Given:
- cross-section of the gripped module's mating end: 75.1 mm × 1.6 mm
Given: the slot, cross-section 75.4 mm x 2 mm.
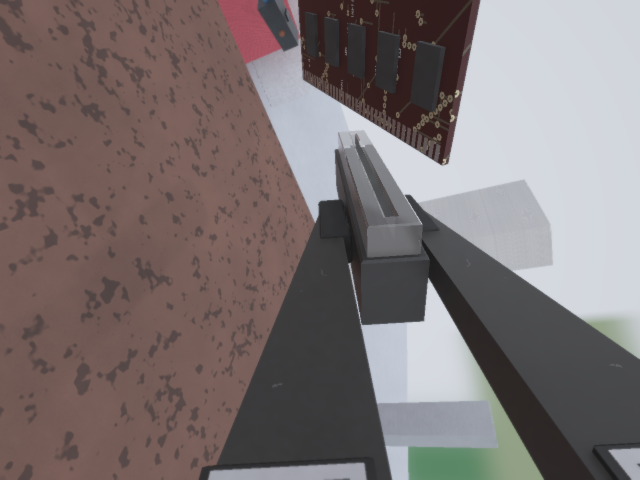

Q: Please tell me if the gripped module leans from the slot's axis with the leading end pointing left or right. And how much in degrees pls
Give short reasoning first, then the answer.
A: Leading end at (356, 111)
20 mm back along its center line: (358, 30)
If it were straight, that would be at (354, 29)
The difference has a component of 3.4 px right
At about 4.03 px/mm, that's 3.4 / 4.03 = 0.8 mm
Its rear end leans asin(0.8 / 20) = 2° that way, so its leading end points left
Answer: 2° left
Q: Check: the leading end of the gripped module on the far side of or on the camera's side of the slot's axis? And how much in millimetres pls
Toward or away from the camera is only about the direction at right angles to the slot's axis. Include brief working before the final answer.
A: Leading end at (356, 111), slot at (365, 161)
Gap along the axis ≈ 14.2 mm
Pushed straight in, it lands at (357, 160)
Its miss has a component of 1.3 px away from the camera
Scale that way ≈ 1.0 px/mm
Offset = 1.3 / 1.0 = 1.3 mm
Answer: 1.3 mm to the far side
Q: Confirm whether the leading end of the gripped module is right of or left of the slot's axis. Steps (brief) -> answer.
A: Leading end at (356, 111), slot at (365, 161)
Gap along the axis ≈ 14.2 mm
Pushed straight in, it lands at (357, 160)
Its miss has a component of 8.6 px left
Scale that way ≈ 3.4 px/mm
Offset = 8.6 / 3.4 = 2.5 mm
Answer: Left
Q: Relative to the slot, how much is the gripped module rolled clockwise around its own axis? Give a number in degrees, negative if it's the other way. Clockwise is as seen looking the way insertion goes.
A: -23
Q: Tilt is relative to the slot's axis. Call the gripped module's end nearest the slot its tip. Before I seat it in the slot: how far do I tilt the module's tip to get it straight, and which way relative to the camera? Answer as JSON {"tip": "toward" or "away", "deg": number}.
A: {"tip": "toward", "deg": 10}
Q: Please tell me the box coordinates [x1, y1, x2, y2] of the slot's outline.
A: [350, 133, 394, 213]
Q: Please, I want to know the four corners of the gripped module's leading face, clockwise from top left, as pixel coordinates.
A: (304, 81), (308, 80), (443, 161), (436, 163)
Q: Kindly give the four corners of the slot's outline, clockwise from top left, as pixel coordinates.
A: (350, 134), (355, 133), (394, 212), (384, 213)
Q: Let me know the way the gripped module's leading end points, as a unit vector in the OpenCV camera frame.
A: [0.05, 0.78, 0.62]
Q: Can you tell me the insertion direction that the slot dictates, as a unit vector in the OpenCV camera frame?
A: [0.07, 0.88, 0.47]
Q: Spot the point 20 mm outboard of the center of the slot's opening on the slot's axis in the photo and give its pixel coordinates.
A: (365, 89)
